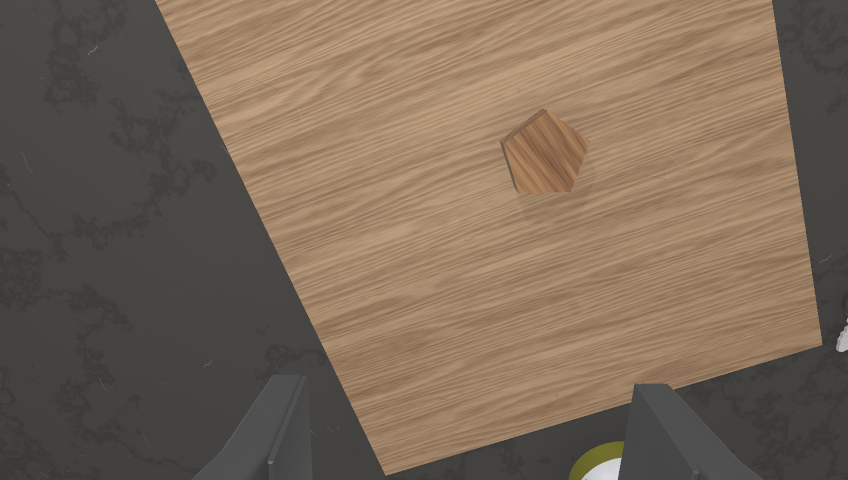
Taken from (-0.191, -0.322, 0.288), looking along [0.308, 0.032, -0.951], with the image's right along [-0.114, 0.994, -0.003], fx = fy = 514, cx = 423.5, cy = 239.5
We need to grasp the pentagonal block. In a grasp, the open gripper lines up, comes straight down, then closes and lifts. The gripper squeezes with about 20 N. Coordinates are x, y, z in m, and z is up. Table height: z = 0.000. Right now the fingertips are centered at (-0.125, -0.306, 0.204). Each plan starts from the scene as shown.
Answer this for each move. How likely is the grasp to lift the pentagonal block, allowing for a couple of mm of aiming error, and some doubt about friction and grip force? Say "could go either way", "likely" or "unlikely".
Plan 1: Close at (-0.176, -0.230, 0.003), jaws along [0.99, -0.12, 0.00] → unlikely
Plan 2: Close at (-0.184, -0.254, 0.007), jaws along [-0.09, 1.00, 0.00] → unlikely
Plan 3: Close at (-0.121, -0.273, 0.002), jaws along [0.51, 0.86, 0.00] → unlikely
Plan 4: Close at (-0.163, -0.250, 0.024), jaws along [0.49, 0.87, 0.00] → unlikely
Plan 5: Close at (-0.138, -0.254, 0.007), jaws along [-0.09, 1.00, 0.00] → likely
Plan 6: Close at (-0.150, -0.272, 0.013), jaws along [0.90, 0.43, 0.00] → could go either way
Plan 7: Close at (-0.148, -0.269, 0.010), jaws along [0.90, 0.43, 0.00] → likely
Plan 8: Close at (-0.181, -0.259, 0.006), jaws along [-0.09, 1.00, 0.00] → unlikely
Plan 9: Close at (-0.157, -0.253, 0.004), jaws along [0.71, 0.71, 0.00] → likely
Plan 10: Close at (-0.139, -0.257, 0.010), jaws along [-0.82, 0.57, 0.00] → unlikely
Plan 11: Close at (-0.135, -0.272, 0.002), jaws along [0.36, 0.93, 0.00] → unlikely
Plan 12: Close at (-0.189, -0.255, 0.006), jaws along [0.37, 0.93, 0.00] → unlikely
